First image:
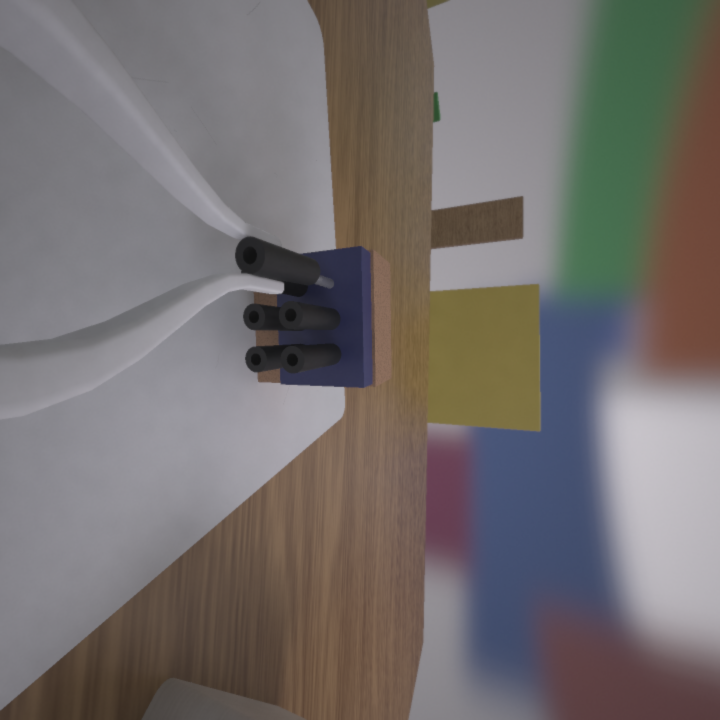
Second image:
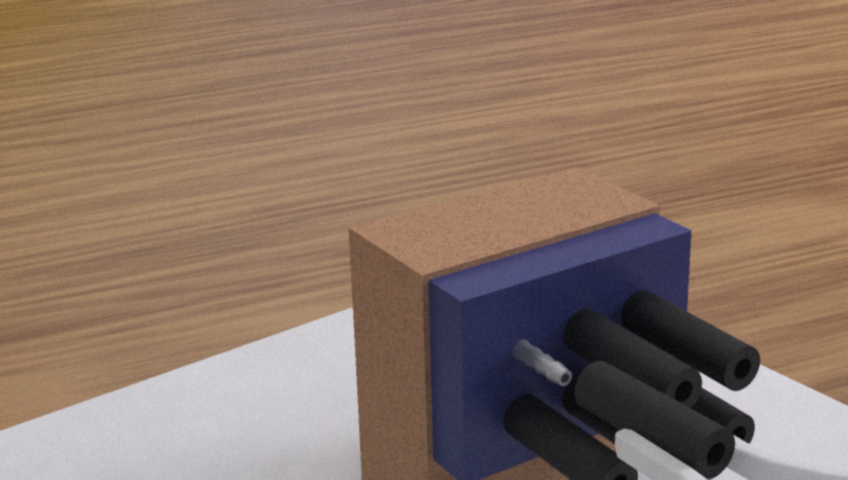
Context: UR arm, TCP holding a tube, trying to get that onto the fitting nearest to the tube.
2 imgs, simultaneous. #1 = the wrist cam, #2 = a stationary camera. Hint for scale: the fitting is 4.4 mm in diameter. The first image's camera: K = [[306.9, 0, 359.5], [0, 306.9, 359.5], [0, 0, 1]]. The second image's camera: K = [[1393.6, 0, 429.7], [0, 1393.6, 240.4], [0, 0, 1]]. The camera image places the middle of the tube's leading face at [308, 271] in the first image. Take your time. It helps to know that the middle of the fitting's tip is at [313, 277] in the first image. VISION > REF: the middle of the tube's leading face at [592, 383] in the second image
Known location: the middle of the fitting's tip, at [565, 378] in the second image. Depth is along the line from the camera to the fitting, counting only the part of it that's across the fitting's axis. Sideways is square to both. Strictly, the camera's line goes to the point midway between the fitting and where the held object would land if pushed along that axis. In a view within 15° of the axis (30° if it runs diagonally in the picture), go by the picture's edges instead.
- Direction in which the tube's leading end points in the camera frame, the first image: [0.33, -0.13, 0.93]
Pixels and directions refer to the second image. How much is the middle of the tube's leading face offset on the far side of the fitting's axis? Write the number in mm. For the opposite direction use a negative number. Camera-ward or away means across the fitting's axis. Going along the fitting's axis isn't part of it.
-2.5
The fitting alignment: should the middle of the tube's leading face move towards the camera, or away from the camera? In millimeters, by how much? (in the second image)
2.5 mm away
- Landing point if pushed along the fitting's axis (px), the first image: [320, 276]
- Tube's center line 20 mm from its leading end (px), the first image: [278, 263]
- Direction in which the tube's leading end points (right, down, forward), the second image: [-0.58, -0.30, 0.75]
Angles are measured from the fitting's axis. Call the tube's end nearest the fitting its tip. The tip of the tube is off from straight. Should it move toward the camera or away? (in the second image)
away
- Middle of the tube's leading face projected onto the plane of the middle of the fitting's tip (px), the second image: [563, 365]
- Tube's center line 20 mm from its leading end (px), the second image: [663, 424]
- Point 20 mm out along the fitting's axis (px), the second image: [627, 419]
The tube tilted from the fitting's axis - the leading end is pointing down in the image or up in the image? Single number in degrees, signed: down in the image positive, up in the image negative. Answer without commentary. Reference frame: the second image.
2
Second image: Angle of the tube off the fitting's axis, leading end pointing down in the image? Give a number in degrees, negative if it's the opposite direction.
2
